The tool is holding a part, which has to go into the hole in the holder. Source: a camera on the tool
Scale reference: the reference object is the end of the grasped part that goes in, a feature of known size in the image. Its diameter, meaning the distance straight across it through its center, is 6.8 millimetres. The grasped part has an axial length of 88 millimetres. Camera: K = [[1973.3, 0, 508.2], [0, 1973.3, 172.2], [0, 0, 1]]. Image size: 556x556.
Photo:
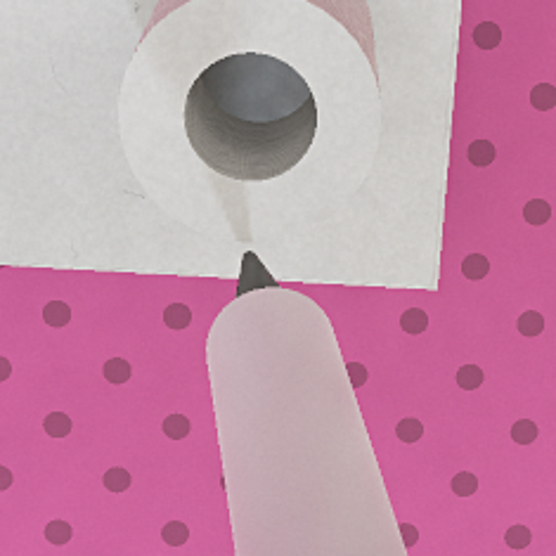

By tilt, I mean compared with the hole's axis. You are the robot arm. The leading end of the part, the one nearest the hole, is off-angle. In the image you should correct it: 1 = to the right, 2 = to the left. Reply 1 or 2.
1

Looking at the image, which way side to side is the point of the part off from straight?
Left

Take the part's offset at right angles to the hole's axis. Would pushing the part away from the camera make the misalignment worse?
Yes
